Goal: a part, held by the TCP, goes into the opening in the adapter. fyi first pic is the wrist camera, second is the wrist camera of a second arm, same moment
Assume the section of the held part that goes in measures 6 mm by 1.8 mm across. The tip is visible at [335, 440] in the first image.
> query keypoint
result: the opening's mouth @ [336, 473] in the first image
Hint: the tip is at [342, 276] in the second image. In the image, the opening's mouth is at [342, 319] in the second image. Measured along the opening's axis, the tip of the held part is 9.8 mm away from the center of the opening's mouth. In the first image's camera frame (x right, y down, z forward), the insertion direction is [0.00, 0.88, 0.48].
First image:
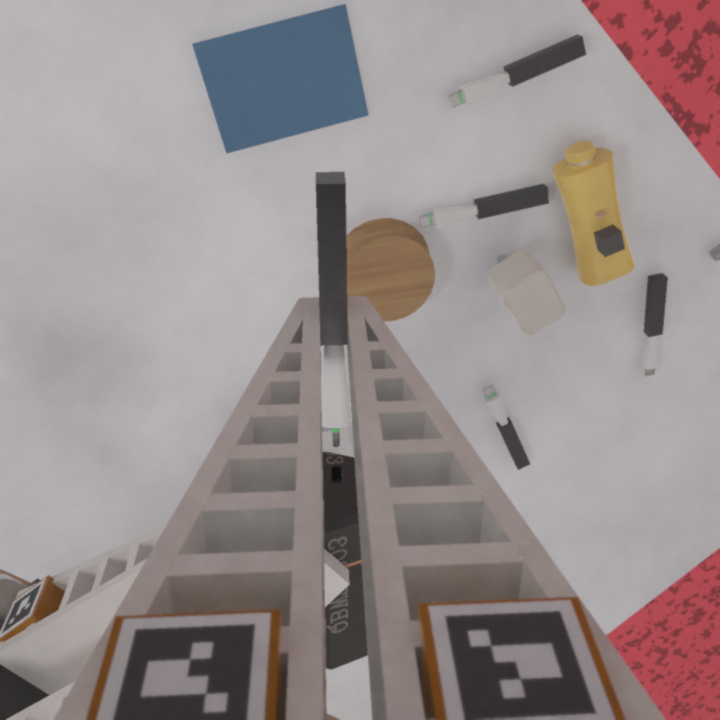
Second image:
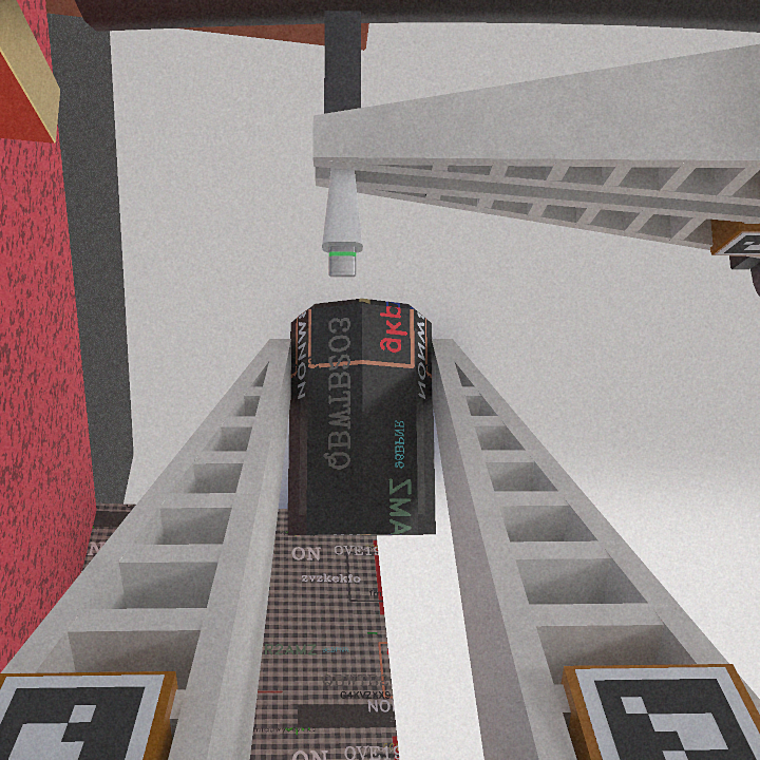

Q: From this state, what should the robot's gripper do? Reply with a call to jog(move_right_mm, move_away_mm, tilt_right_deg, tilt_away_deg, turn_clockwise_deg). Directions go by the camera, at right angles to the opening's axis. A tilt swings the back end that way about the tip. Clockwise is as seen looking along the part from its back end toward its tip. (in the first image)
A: jog(0.0, 0.0, 0, 0, 0)
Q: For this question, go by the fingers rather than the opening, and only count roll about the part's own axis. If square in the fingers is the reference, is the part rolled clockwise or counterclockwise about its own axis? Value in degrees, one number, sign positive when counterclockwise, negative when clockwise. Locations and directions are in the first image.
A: 0
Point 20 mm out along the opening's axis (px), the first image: [335, 403]
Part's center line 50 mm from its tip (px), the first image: [331, 239]
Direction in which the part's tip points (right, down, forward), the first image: [0.00, 0.88, 0.48]
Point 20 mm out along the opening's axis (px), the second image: [342, 231]
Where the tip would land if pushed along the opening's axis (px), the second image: [342, 319]
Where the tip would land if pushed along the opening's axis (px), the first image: [336, 473]
